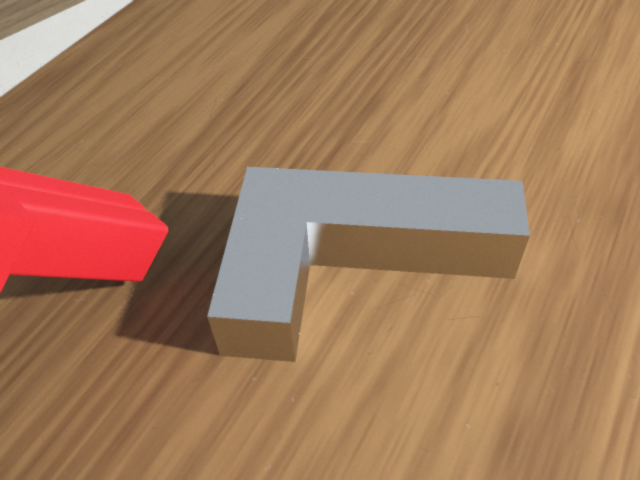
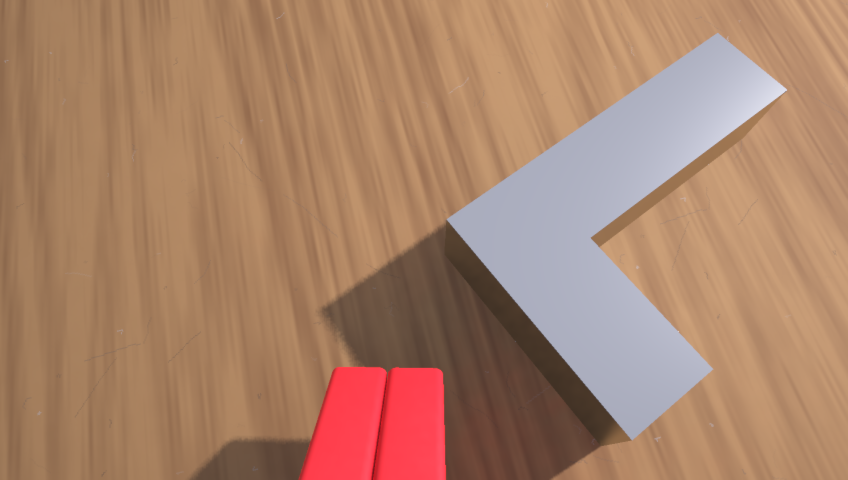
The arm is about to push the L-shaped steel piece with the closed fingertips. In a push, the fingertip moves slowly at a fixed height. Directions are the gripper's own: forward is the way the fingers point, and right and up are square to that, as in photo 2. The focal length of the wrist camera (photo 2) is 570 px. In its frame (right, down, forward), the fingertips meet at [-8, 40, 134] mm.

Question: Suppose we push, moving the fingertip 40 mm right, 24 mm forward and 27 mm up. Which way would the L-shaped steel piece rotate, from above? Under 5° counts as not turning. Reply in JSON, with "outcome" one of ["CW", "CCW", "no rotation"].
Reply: {"outcome": "no rotation"}

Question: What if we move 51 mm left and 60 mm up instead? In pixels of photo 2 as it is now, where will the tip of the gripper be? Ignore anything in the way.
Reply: [135, 153]

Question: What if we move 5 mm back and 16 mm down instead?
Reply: [387, 478]
